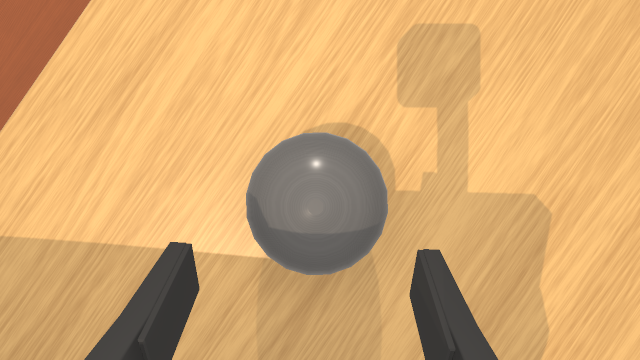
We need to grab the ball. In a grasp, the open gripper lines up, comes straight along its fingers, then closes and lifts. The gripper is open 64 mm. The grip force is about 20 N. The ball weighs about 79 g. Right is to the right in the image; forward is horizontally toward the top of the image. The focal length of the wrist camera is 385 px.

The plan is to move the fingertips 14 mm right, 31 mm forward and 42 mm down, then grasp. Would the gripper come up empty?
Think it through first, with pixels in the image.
Open fingertips: [264, 167] and [423, 172]
Their height above the table: 49 mm
Way in: a finger hits the ball at [261, 200].
Answer: Yes

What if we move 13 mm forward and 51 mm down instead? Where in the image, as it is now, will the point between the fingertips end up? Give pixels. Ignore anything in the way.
[309, 212]
